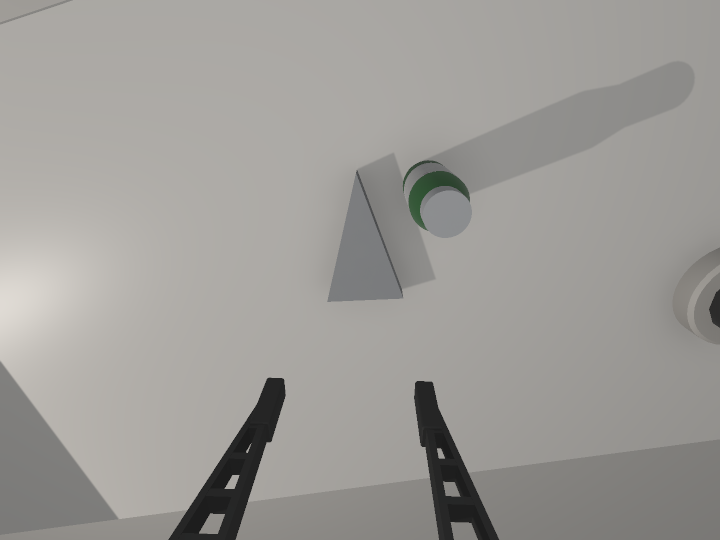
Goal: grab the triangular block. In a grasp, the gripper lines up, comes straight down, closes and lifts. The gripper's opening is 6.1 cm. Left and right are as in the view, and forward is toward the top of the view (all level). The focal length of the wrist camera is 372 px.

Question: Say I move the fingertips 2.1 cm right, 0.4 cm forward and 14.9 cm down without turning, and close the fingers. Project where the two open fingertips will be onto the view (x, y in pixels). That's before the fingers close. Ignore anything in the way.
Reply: [349, 260] and [422, 261]

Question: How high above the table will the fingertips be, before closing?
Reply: 1.3 cm

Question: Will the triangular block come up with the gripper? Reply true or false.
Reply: false

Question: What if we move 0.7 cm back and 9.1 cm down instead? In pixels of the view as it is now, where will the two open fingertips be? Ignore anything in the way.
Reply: [314, 305] and [401, 307]

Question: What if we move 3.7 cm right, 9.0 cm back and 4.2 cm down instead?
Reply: [364, 452] and [456, 454]
